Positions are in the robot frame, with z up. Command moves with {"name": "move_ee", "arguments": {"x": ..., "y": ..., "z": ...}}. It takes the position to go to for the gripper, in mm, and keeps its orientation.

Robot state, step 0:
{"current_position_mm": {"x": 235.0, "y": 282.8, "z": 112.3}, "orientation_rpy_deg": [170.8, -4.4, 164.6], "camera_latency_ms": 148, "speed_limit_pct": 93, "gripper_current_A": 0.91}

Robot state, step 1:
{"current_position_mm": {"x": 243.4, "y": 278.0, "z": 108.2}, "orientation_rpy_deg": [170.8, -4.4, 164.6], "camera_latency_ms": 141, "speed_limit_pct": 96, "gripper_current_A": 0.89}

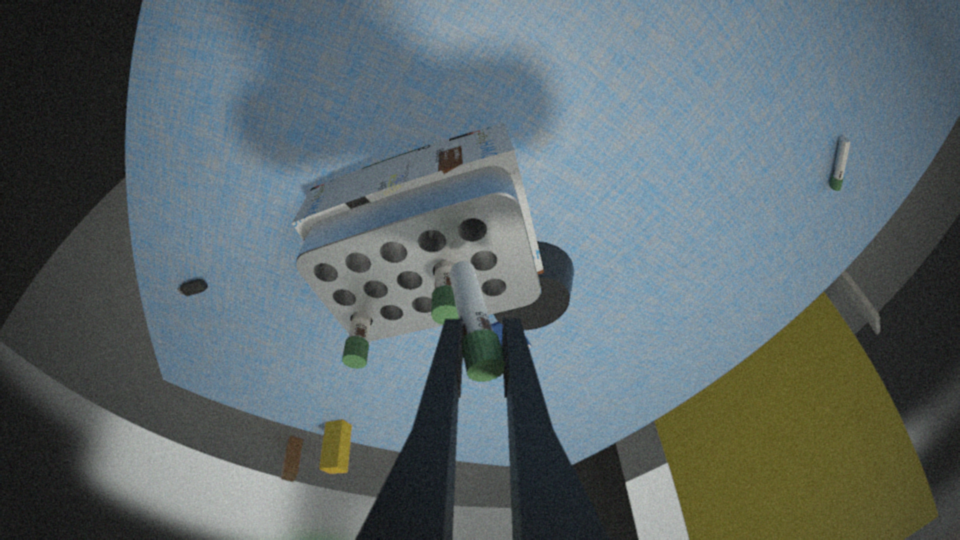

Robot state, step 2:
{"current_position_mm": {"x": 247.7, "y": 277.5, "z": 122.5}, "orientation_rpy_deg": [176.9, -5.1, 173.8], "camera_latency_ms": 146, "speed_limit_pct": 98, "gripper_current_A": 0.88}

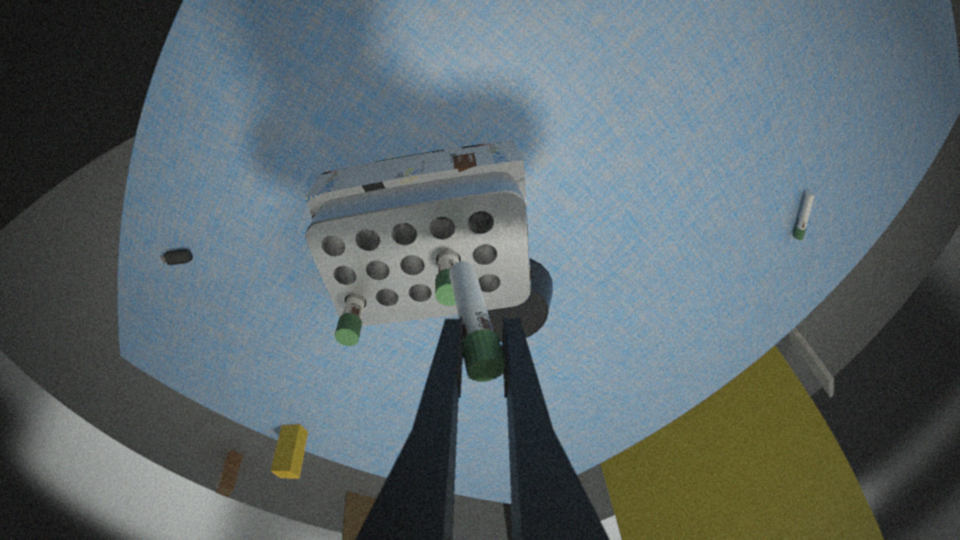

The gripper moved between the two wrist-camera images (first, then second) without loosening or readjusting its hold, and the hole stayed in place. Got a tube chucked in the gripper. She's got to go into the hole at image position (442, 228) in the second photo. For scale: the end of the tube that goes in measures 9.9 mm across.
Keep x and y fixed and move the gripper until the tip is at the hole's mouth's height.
{"name": "move_ee", "arguments": {"x": 247.7, "y": 277.5, "z": 90.3}}

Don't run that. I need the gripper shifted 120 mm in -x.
{"name": "move_ee", "arguments": {"x": 127.7, "y": 277.5, "z": 122.5}}

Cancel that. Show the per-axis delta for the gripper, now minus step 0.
{"x": 12.7, "y": -5.3, "z": 10.2}

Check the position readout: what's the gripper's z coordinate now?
122.5 mm
